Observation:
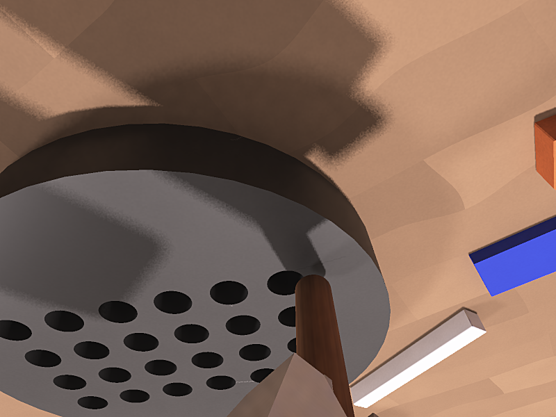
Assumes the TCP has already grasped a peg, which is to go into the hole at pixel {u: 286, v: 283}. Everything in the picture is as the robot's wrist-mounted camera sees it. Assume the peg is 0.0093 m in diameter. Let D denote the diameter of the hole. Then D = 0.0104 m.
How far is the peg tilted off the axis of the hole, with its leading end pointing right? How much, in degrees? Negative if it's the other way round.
3

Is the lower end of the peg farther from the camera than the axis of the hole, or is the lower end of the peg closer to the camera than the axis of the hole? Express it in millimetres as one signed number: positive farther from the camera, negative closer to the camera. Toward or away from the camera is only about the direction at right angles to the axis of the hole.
-1.3

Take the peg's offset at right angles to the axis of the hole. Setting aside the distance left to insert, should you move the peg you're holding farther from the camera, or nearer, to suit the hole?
Farther

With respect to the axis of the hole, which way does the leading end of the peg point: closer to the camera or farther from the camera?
farther

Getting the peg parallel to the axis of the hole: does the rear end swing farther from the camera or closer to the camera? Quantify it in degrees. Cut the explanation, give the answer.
21° farther

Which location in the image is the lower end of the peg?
[313, 290]

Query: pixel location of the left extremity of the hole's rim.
[267, 285]

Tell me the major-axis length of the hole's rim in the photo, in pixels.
38

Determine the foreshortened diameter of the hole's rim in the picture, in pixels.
25

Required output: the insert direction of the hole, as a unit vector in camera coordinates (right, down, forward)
[-0.06, -0.64, 0.76]

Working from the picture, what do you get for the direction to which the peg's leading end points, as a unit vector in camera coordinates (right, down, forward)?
[0.03, -0.33, 0.94]

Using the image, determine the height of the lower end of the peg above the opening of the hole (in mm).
4.5

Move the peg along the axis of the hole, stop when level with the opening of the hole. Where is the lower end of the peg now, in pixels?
[310, 276]
